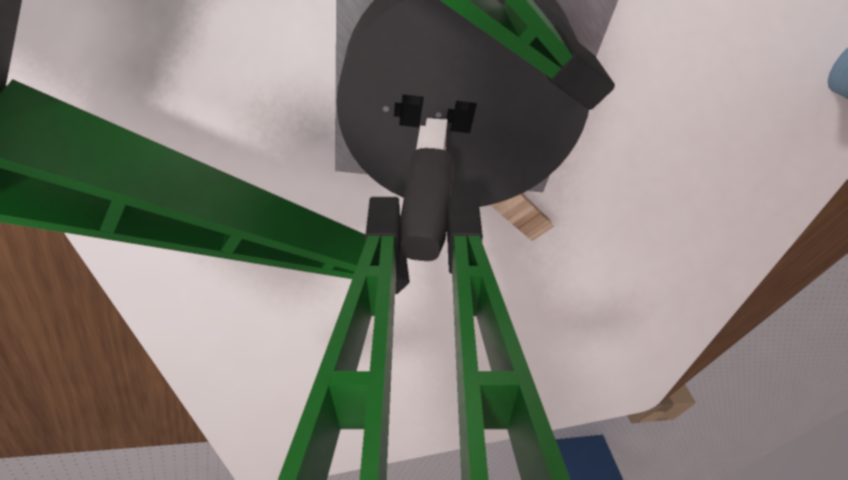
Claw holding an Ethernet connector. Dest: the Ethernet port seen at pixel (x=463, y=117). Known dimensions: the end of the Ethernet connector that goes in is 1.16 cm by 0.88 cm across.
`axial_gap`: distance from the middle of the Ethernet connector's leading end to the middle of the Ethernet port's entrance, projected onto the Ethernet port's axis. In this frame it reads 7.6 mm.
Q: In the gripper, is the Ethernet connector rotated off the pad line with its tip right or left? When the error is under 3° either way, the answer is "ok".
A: right

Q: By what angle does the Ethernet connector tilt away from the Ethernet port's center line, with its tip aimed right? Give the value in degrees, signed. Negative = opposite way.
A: 7

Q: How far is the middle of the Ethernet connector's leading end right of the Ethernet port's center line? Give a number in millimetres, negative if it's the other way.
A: -9

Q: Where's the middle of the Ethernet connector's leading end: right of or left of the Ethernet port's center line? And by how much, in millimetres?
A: 9 mm left

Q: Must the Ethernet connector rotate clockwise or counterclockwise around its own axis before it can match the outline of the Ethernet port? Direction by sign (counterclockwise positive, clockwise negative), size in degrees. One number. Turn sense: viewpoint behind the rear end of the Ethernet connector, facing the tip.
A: -7

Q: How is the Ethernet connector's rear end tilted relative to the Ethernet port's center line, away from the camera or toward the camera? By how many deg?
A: 7° away

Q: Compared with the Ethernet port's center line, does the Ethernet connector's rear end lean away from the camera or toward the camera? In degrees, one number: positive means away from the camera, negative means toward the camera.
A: 7
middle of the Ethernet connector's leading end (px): (436, 132)
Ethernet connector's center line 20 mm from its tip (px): (430, 175)
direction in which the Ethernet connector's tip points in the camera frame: [0.11, -0.80, 0.59]
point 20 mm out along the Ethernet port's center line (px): (466, 151)
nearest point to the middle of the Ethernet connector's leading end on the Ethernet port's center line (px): (464, 129)
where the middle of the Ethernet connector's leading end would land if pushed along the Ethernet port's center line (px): (436, 119)
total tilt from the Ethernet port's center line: 10°
